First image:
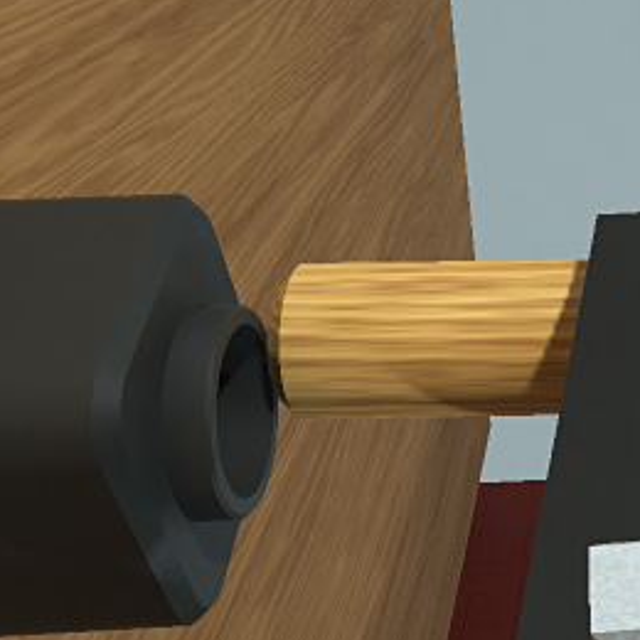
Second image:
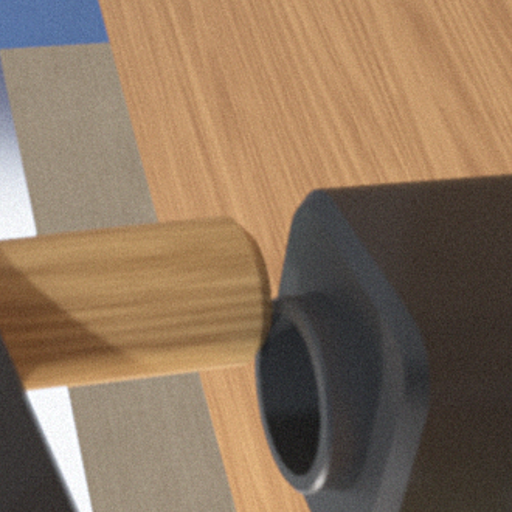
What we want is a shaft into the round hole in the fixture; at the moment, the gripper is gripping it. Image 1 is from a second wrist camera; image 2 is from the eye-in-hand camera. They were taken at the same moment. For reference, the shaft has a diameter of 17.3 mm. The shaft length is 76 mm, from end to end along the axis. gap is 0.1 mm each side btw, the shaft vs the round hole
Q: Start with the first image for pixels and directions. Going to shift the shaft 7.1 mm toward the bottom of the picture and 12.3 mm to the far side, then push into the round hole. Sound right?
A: No. That move goes the wrong way. Shift the shaft 7.1 mm toward the bottom of the picture and 12.3 mm to the near side. Then guide it straight in.
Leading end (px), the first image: (286, 341)
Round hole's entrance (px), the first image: (247, 410)
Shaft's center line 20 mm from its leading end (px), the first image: (467, 338)
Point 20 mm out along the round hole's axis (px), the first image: (447, 401)
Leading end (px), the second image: (248, 288)
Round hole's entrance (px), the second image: (288, 394)
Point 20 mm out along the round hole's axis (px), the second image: (107, 412)
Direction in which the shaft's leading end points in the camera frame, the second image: [0.98, -0.10, 0.15]
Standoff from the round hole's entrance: 0.4 mm
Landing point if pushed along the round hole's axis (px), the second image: (252, 287)
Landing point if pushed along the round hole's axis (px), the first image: (283, 341)
